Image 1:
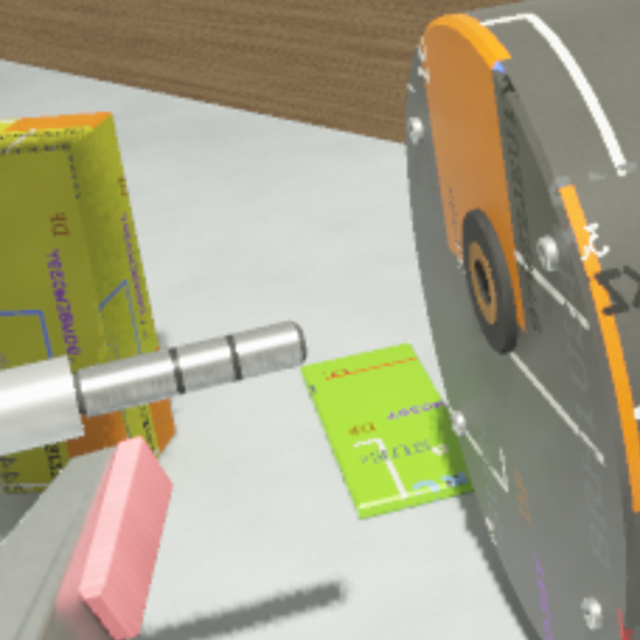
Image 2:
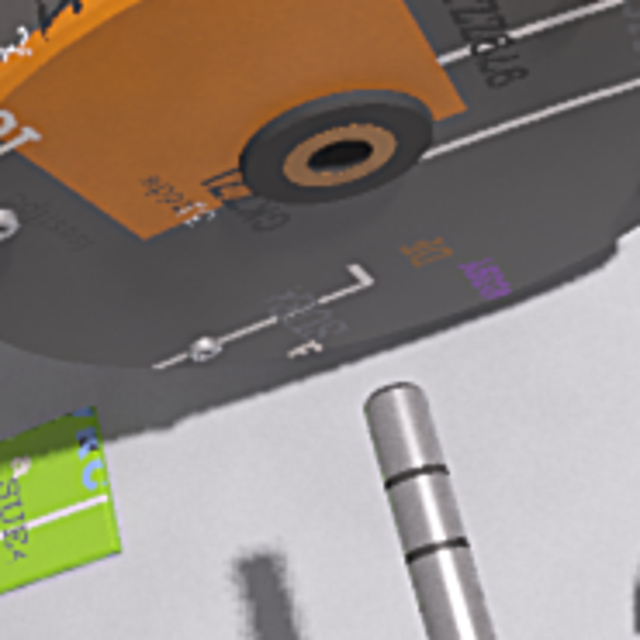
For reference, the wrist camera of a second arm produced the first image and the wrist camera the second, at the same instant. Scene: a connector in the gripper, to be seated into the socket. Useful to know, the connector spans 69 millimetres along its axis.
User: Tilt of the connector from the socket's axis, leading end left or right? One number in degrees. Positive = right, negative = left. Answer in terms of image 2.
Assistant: 0

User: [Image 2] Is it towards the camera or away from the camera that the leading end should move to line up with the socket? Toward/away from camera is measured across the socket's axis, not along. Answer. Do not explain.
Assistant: Towards

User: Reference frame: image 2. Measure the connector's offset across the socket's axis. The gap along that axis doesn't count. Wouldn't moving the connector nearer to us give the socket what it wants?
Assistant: Yes
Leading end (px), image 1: (303, 341)
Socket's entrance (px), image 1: (482, 283)
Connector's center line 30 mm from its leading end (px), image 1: (75, 395)
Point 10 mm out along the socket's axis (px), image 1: (412, 299)
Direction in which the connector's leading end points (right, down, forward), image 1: [0.94, -0.20, 0.28]
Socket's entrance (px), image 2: (339, 156)
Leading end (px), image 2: (391, 391)
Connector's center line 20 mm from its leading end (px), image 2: (446, 583)
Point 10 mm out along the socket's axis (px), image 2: (363, 240)
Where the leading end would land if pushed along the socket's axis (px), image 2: (331, 175)
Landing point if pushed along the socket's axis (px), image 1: (481, 298)

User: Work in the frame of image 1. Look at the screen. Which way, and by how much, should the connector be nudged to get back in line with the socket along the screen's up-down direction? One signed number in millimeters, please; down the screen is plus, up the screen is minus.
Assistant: -2.1 mm
